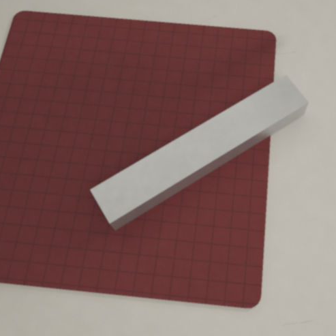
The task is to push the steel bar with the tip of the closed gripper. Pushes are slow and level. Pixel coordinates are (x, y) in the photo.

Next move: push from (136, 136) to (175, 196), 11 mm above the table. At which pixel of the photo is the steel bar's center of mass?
(203, 149)

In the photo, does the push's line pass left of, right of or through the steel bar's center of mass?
Left of it

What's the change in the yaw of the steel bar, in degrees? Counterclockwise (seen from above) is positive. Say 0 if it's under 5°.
25
